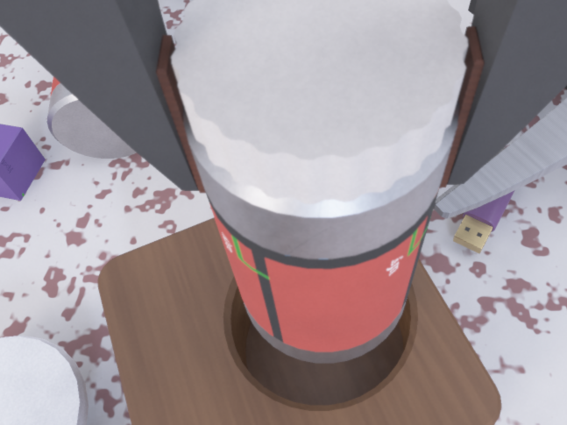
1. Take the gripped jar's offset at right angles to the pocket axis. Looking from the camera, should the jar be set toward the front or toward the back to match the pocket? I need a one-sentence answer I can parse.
It should be set toward the front.
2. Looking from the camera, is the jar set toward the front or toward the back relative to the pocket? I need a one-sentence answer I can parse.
It is set toward the back.
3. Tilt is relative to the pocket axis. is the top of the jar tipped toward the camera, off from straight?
yes
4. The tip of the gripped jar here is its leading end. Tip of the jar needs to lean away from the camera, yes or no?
No
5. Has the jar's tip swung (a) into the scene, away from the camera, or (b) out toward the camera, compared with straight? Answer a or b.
a
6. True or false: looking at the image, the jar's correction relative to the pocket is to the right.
False
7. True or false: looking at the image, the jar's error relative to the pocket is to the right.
True
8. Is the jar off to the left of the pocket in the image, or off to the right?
It's off to the right.
